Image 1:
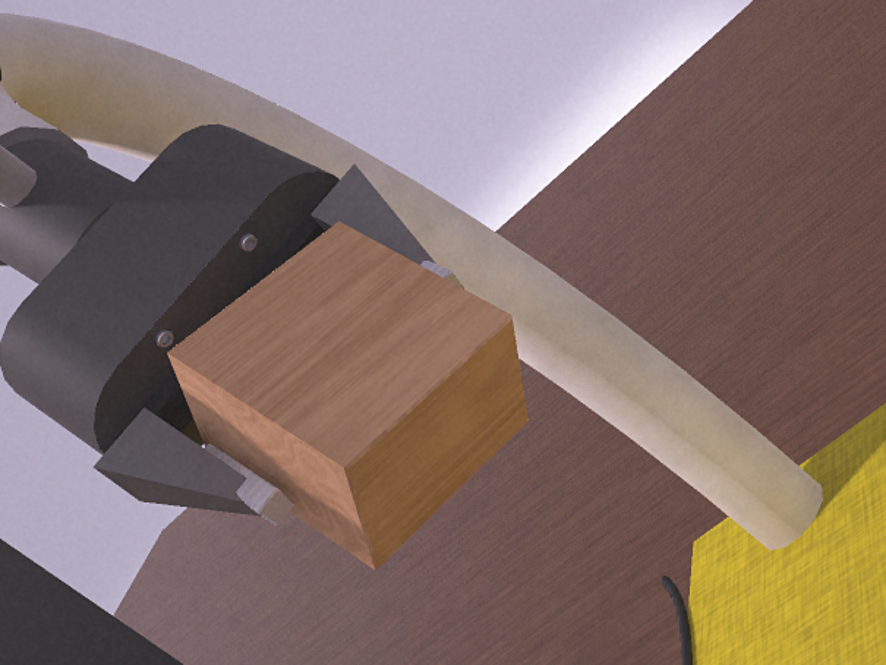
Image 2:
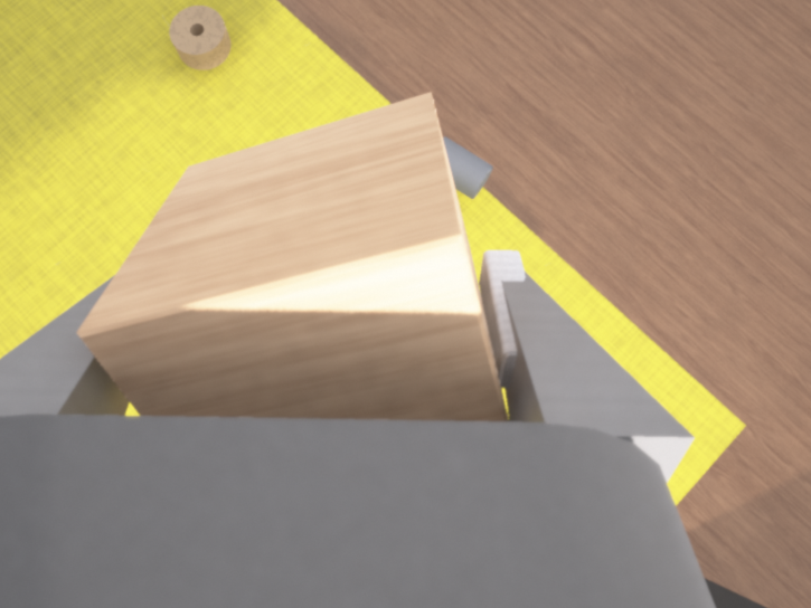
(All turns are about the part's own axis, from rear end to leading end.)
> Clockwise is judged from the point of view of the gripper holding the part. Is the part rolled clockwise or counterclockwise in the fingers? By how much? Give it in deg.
counterclockwise, 17.3°
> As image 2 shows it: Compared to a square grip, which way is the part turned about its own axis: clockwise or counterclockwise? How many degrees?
counterclockwise, 17.3°
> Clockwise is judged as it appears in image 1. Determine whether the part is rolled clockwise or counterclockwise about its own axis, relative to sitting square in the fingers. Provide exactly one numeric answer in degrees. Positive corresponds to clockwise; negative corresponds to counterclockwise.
17.3
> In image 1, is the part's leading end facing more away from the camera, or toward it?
toward
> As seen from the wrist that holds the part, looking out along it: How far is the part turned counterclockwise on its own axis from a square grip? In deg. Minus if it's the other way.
17.3
